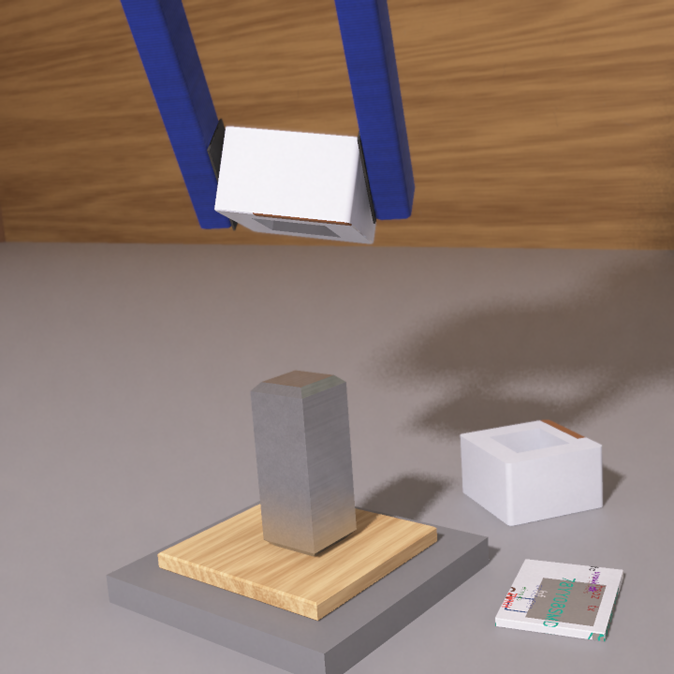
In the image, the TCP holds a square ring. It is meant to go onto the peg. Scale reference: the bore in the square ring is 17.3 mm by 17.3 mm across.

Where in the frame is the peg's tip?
(297, 378)
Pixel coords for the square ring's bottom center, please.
(297, 228)
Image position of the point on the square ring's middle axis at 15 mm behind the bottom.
(306, 164)
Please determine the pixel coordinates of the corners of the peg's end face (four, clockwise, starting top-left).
(261, 381), (295, 370), (334, 375), (300, 387)
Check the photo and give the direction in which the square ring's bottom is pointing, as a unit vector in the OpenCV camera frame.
[-0.13, 0.99, -0.02]
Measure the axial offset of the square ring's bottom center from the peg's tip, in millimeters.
36.5 mm
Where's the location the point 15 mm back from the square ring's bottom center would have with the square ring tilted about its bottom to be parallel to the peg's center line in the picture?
(292, 162)
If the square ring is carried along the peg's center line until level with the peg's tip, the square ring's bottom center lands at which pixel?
(309, 379)
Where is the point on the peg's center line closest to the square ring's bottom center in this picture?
(285, 228)
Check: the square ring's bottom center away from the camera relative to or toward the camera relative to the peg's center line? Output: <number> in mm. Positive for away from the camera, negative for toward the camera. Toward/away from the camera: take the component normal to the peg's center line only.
-2.4
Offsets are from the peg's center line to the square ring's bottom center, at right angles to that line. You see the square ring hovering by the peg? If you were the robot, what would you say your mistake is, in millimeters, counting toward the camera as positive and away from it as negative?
+2.4 mm
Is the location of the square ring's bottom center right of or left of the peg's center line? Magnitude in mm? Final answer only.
Right, 2.7 mm
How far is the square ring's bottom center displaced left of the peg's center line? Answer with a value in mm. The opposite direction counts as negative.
-2.7
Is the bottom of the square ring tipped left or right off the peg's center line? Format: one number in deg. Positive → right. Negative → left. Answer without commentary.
-12
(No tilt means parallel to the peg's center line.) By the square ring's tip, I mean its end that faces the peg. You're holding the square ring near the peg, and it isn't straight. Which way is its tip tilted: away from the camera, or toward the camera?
toward
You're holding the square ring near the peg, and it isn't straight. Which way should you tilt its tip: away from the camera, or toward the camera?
away
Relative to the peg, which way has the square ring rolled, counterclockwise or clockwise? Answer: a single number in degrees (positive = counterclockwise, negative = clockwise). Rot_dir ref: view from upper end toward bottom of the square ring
26
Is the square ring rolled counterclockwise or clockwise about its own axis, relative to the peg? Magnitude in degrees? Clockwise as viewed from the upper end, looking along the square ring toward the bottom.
Counterclockwise, 26 degrees
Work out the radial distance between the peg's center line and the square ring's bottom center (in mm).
3.6 mm
